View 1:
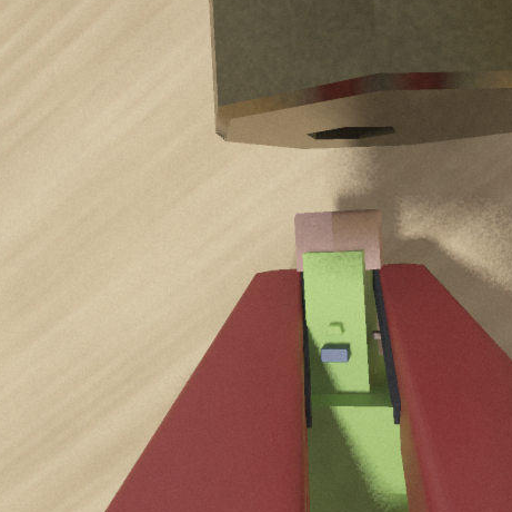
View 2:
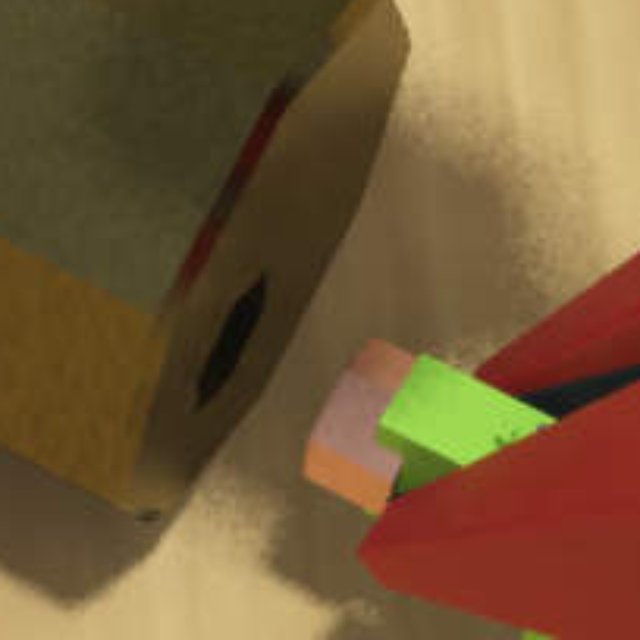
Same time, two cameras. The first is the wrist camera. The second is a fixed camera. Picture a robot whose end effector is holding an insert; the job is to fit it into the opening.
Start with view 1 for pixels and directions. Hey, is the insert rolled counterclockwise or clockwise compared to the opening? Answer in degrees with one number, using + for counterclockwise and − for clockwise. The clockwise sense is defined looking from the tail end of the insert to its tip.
-2
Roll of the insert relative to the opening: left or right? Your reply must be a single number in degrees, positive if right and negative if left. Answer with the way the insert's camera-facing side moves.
+2
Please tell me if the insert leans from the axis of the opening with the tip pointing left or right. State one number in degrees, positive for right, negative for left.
0
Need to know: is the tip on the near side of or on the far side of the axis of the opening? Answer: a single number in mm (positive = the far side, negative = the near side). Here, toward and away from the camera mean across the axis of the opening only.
-2.6
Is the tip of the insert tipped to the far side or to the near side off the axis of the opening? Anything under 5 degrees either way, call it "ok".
ok
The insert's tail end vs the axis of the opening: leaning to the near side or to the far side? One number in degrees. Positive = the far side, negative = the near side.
0
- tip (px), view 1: (338, 211)
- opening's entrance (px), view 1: (352, 133)
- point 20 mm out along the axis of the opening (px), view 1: (359, 258)
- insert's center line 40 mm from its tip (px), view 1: (352, 470)
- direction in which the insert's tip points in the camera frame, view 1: [-0.05, -1.00, 0.02]
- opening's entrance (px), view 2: (232, 342)
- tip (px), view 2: (336, 405)
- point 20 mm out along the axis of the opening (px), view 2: (419, 437)
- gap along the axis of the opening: 12.3 mm
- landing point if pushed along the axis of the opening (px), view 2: (220, 346)
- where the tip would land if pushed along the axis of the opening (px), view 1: (334, 132)
